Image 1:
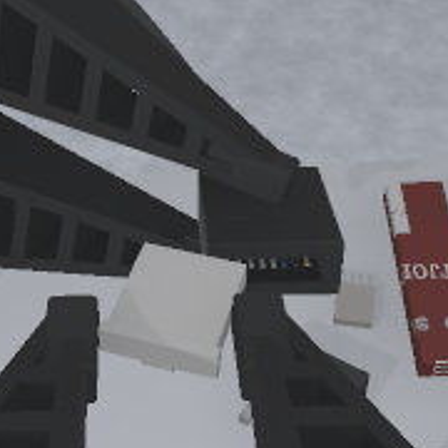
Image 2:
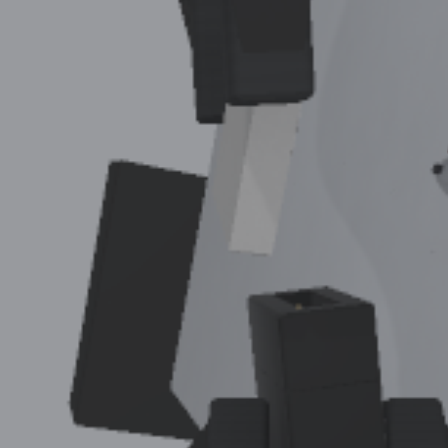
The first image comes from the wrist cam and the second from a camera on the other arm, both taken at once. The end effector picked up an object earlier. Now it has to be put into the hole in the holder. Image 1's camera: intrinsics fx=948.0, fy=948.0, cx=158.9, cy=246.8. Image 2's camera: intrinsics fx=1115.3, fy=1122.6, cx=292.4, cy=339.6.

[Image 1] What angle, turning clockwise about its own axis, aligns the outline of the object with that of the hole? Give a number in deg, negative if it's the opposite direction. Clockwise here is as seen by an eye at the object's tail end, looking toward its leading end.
-0.8

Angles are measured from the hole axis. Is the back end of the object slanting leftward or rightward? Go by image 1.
It slants leftward.

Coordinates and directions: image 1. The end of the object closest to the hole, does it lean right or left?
It leans right.

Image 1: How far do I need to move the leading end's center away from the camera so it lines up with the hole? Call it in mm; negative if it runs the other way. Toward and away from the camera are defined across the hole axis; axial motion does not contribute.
11.8

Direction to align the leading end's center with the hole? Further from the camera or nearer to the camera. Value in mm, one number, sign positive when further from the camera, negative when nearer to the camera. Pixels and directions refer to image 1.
11.8

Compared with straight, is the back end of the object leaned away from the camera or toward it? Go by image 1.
Away from the camera

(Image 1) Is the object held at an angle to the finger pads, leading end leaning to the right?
Yes
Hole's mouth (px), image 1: [274, 270]
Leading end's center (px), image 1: [195, 261]
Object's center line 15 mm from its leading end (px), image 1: [166, 330]
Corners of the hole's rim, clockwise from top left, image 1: [225, 259], [326, 257], [323, 281], [224, 283]
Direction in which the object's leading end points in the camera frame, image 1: [0.32, -0.68, 0.66]
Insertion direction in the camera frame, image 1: [-0.03, -0.54, 0.84]
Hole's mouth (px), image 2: [305, 298]
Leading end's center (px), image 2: [239, 224]
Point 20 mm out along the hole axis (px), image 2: [290, 135]
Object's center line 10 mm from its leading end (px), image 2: [255, 135]
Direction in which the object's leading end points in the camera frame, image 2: [-0.18, 0.88, 0.43]
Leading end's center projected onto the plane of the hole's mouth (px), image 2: [250, 321]
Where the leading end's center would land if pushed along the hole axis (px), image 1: [191, 227]

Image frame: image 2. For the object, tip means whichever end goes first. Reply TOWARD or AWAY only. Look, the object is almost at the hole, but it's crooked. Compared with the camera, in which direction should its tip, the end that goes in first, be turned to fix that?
TOWARD

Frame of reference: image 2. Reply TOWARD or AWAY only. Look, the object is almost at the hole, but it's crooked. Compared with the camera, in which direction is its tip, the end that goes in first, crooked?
AWAY

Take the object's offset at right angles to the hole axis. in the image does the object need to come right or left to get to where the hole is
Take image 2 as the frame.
right

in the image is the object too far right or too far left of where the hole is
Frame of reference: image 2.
too far left
